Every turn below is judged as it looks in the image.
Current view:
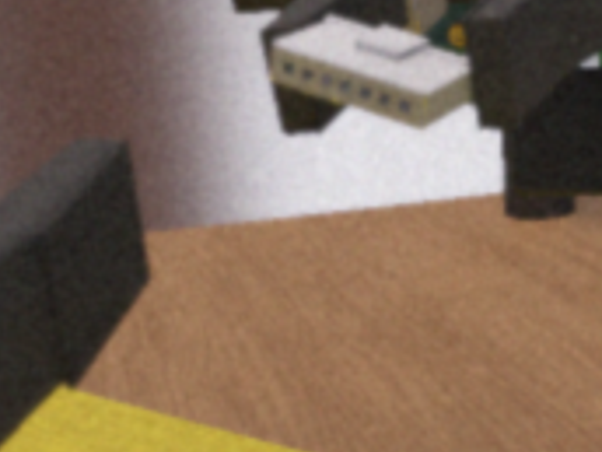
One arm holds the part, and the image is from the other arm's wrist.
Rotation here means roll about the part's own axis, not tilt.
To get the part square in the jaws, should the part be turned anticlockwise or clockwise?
Anticlockwise

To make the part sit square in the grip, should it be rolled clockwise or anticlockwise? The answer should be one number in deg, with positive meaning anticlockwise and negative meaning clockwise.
17
